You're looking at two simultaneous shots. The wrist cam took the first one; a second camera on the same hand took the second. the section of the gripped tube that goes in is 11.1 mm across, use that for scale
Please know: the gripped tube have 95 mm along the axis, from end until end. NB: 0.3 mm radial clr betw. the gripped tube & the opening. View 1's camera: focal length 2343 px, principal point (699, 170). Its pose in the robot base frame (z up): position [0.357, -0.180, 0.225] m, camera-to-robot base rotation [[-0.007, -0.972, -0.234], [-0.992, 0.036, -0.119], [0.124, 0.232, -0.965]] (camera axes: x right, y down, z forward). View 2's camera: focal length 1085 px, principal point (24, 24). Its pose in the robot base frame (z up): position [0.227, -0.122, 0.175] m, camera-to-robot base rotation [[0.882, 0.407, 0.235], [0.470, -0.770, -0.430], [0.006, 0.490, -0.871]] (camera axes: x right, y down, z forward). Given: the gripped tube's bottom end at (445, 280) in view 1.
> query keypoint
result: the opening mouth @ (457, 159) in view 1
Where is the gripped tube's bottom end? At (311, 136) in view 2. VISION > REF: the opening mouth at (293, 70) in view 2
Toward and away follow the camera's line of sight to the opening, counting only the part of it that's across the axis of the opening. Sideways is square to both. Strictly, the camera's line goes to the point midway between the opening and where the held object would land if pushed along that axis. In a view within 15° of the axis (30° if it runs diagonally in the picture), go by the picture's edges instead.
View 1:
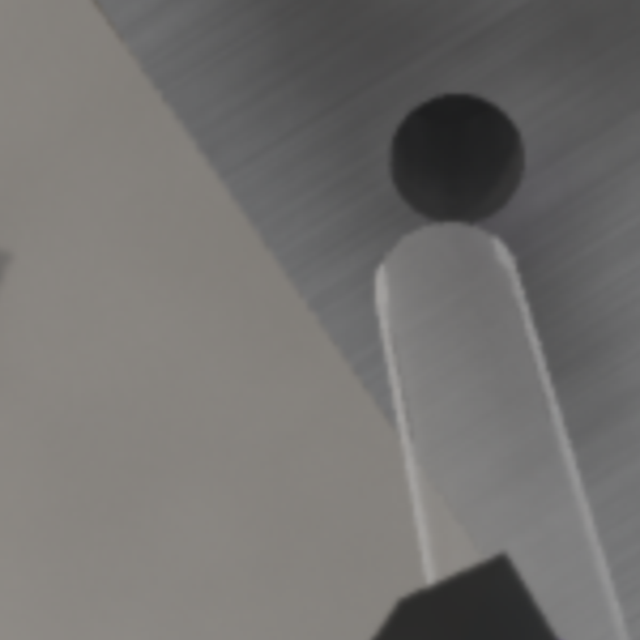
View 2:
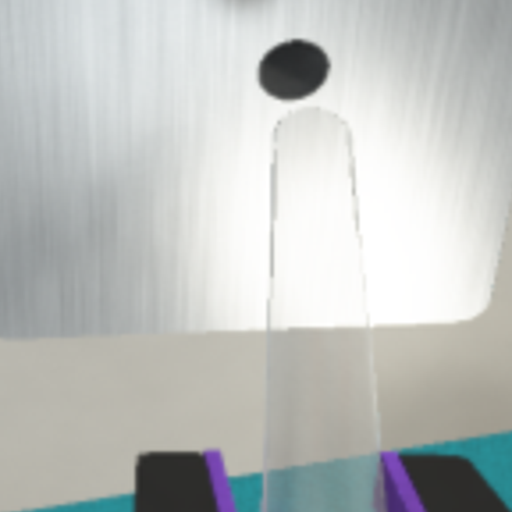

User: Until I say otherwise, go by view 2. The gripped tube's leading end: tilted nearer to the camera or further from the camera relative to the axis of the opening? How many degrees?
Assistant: 6 deg further

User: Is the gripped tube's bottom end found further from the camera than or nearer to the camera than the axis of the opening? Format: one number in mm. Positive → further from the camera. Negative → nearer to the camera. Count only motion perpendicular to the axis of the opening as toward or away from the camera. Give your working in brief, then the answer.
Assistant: View 2: leading end at (311, 136), opening at (293, 70)
View 1: leading end at (445, 280), opening at (457, 159)
Let g be the gap along the axis, d the offset away from view 2's camera, and s the offset to the right in view 2
s ≈ -1.2 mm
In view 2 it looks 9.6 mm out along the axis: 0.57 g + 0.82 d = 9.6
In view 1 it looks 9.3 mm out along the axis: 0.23 g - 0.74 d - 0.64 s = 9.3
Solving: g = 23.1 mm, d = -4.4 mm
Answer: -4.4

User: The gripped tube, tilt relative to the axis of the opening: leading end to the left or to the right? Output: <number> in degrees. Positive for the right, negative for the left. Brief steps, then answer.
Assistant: Leading end at (311, 136)
50 mm back along its center line: (320, 406)
If it were straight, that would be at (428, 421)
The difference has a component of 93.4 px to the left
At about 9.95 px/mm, that's 93.4 / 9.95 = 9.4 mm
Its tail end leans asin(9.4 / 50) = 11° that way, so its leading end points to the right
Answer: 11

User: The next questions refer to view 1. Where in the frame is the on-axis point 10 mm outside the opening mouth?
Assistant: (460, 187)

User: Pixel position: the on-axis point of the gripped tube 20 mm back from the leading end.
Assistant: (476, 411)

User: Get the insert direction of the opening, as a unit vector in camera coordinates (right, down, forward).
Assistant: [-0.12, -0.23, 0.96]

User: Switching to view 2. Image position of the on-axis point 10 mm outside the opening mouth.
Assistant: (307, 105)

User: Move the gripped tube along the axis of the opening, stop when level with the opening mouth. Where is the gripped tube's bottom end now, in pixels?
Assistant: (277, 52)

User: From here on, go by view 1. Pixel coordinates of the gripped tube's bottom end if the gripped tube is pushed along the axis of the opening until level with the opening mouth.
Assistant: (440, 207)

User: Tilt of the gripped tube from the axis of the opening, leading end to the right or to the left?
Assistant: Left
